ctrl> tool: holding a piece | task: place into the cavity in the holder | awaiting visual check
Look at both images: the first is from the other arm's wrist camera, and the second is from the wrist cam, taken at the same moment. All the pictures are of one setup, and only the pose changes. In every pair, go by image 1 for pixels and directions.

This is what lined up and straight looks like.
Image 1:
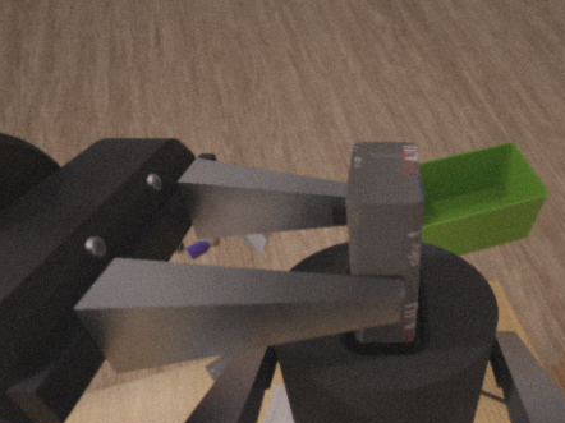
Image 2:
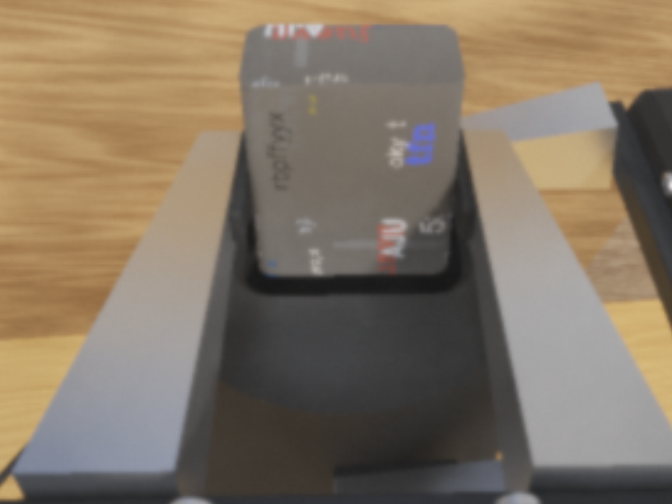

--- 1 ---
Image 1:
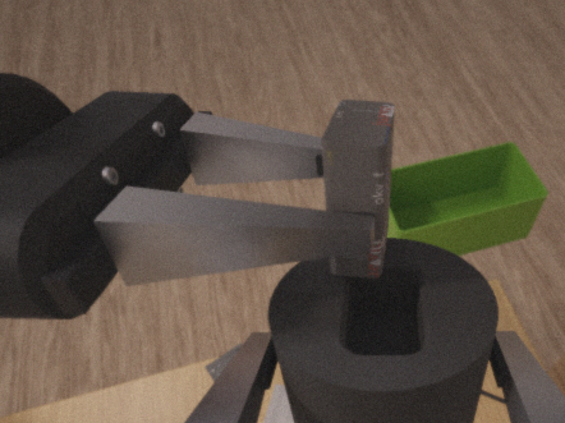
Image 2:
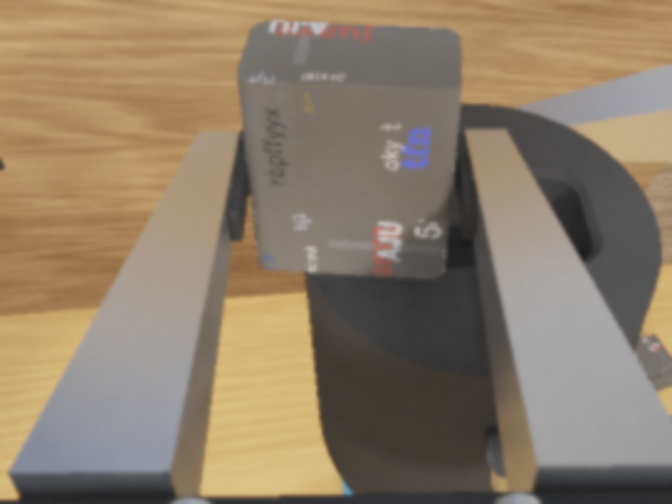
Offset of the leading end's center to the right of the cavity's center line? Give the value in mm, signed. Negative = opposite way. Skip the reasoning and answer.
-7.5
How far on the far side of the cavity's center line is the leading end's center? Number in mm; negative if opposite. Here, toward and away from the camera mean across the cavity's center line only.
27.5
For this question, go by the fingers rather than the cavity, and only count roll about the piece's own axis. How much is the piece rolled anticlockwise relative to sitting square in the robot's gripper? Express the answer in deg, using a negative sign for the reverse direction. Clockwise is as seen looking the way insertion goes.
-5.0
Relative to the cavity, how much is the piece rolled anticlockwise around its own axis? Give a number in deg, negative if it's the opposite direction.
-5.0
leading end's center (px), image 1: (361,246)

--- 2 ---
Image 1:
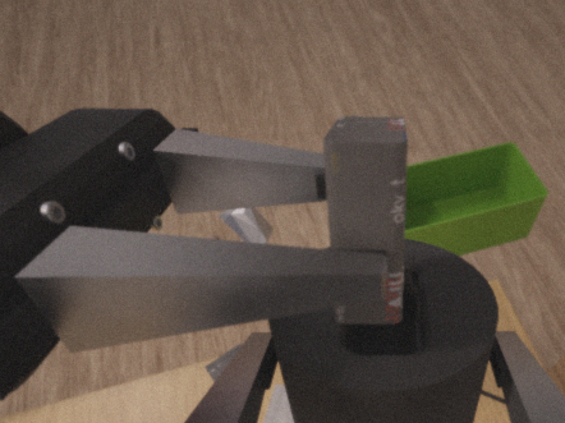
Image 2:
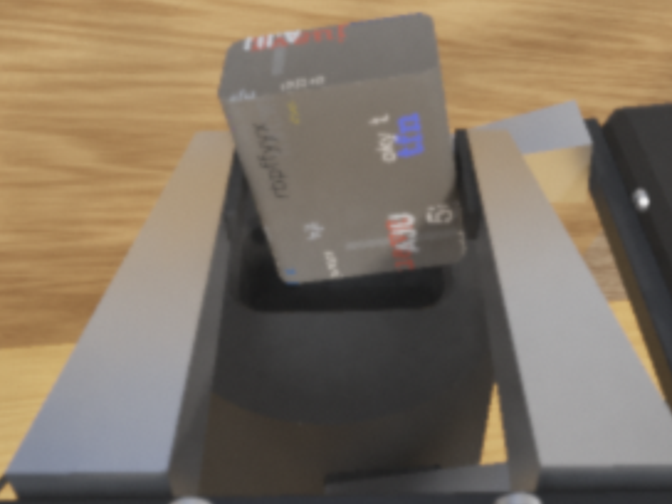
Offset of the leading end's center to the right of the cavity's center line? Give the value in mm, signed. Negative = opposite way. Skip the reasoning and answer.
-4.2
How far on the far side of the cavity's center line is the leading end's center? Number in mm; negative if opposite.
-6.0
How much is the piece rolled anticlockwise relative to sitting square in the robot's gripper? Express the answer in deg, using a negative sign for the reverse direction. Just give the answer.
0.0
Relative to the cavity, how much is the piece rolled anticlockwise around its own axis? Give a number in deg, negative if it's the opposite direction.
-1.0
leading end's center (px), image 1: (370,289)

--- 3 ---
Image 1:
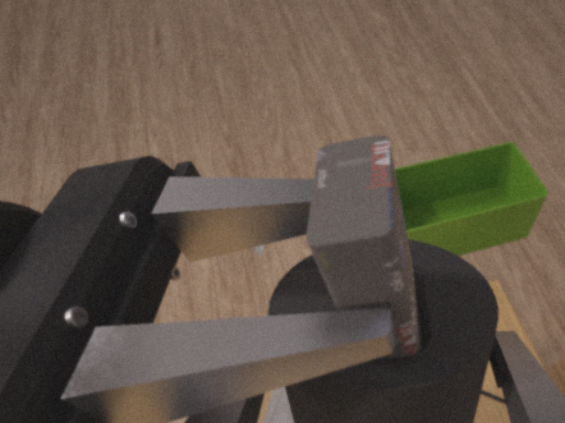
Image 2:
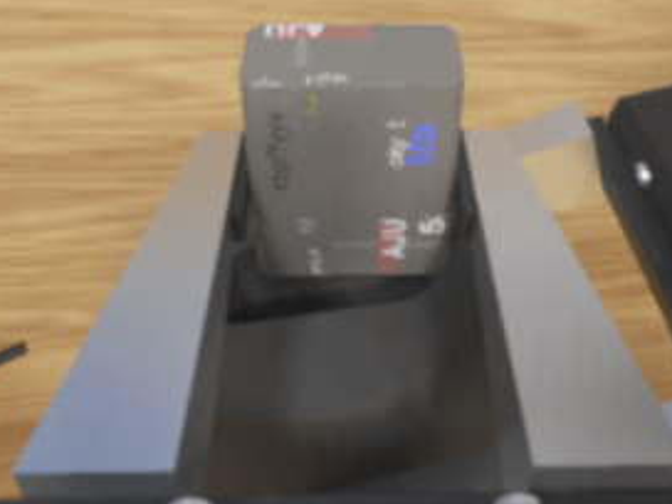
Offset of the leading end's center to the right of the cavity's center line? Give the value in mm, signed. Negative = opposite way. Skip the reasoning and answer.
0.6
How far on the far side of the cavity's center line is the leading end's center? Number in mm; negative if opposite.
-7.2
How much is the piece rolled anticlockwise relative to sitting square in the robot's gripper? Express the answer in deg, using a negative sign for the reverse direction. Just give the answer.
0.0
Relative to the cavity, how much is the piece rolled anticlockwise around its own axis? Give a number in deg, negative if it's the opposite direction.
0.0
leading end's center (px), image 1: (386,306)
